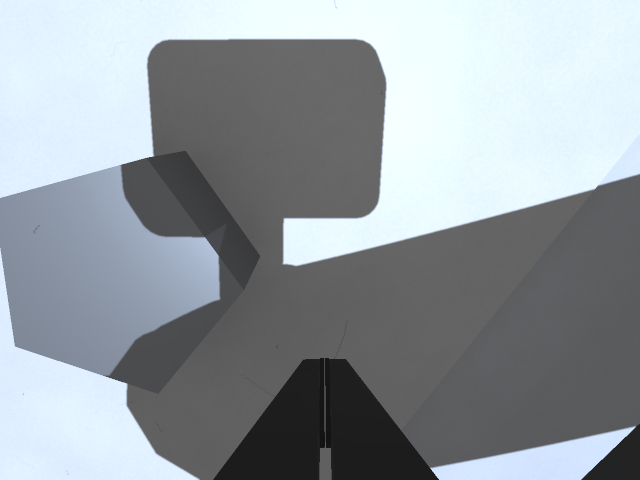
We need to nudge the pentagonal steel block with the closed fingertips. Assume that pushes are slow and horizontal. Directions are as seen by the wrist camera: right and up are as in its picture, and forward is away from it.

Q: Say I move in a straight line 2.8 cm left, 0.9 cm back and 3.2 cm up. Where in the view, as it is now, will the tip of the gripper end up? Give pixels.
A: [213, 248]

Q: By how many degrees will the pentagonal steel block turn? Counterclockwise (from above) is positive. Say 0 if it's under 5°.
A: 26
